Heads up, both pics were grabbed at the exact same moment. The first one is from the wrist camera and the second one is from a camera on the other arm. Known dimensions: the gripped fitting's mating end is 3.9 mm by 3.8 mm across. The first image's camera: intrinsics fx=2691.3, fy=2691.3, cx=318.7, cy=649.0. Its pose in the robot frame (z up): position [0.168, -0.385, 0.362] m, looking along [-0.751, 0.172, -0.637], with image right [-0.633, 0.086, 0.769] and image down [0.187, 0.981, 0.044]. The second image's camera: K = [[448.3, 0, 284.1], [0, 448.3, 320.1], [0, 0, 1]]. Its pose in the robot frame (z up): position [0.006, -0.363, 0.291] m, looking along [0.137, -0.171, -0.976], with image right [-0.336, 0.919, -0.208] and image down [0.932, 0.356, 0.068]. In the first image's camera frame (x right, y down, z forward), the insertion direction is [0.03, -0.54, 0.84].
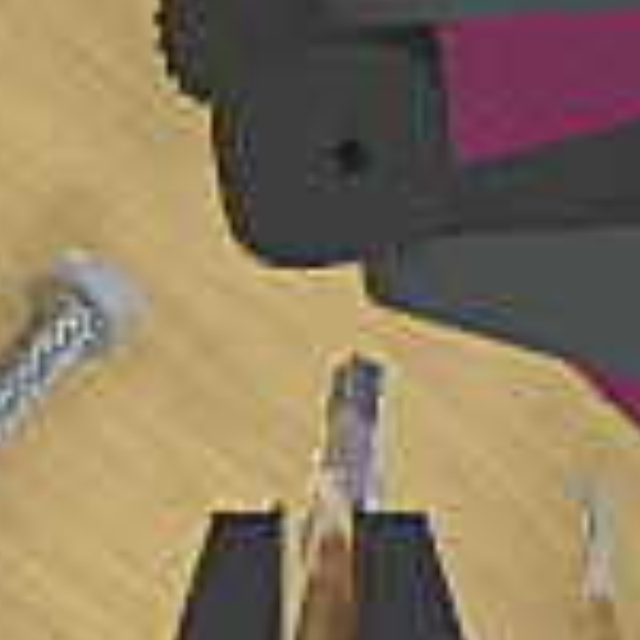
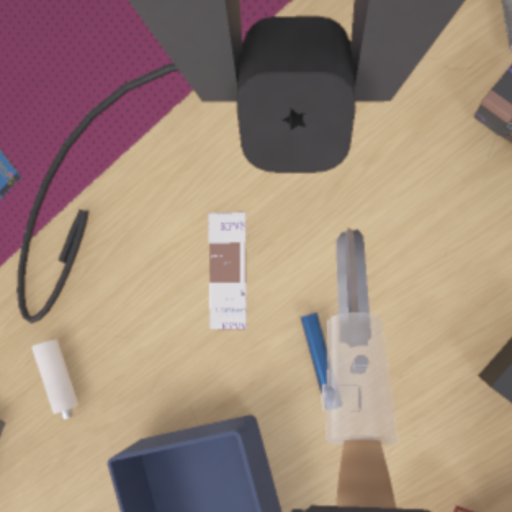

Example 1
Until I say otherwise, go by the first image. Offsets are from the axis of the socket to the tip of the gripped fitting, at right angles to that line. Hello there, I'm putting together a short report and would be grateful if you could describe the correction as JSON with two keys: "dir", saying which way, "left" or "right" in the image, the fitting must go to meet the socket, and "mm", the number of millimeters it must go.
{"dir": "left", "mm": 1}
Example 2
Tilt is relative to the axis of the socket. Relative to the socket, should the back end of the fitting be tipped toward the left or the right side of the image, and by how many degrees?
Toward the right side, 2.4 degrees
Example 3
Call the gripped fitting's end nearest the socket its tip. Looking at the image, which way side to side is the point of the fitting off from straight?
Right
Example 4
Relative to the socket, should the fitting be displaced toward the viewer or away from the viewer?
Toward the viewer
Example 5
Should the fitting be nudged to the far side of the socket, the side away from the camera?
No
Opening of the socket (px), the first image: [350, 158]
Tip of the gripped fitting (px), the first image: [360, 366]
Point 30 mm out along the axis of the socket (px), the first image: [343, 307]
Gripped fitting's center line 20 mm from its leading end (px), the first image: [344, 488]
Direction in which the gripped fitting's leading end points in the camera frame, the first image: [0.07, -0.54, 0.84]
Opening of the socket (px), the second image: [295, 120]
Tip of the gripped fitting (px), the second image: [350, 232]
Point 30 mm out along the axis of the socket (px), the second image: [294, 264]
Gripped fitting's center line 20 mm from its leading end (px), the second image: [357, 365]
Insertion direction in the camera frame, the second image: [0.02, -0.87, 0.49]
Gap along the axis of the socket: 24 mm
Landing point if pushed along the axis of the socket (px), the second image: [342, 119]
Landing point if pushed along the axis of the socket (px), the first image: [364, 241]
